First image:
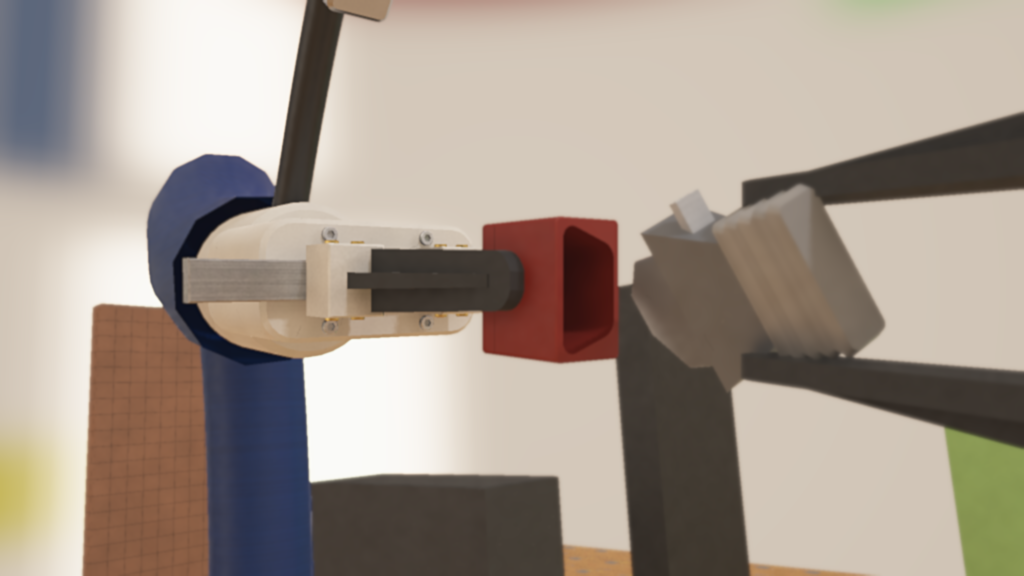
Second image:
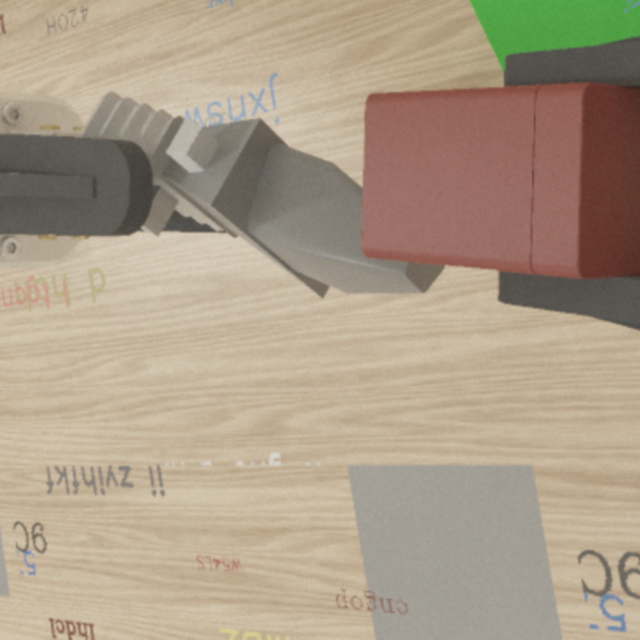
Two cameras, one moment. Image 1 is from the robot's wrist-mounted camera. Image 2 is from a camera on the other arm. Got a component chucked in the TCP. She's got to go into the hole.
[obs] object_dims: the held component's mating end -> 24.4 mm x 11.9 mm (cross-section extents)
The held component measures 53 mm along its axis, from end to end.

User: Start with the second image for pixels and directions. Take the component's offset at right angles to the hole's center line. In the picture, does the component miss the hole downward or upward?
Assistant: It misses downward in the picture.

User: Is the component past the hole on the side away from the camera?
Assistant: Yes

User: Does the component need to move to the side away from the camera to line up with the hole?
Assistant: No

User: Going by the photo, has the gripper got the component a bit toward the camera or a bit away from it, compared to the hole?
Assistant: A bit away from the camera, 5 mm.

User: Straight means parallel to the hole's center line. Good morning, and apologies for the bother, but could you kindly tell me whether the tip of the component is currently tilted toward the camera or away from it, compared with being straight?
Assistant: Away

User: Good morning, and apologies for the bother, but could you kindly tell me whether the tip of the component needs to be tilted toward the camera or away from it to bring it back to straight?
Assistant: Toward

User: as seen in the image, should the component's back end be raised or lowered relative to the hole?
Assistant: it should be lowered.
